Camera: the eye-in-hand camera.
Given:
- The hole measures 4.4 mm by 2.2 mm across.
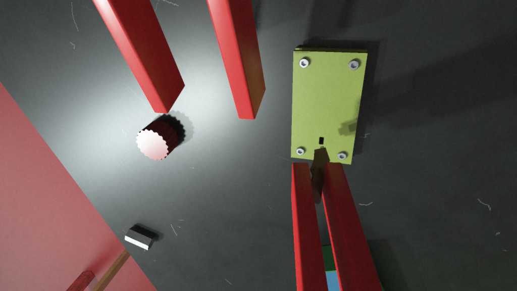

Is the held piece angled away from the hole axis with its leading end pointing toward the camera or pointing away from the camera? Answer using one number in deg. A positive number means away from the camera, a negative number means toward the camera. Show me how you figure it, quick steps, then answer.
Leading end at (323, 149)
30 mm back along its center line: (316, 184)
If it were straight, that would be at (316, 184)
The difference has a component of 0.0 px away from the camera
At about 1.79 px/mm, that's 0.0 / 1.79 = 0.0 mm
Its rear end leans asin(0.0 / 30) = 0° that way
Final answer: 0
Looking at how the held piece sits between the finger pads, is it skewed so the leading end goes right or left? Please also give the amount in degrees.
Right, 13 deg
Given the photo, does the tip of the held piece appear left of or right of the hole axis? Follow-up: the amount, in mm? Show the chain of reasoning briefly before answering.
Leading end at (323, 149), hole at (321, 140)
Gap along the axis ≈ 11.8 mm
Pushed straight in, it lands at (325, 138)
Its miss has a component of 3.3 px right
Scale that way ≈ 1.84 px/mm
Offset = 3.3 / 1.84 = 1.8 mm
Final answer: Right, 1.8 mm
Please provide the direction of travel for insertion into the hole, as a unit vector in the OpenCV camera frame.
[0.27, -0.50, 0.82]
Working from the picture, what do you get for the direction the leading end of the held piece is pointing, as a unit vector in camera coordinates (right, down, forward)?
[0.27, -0.50, 0.82]
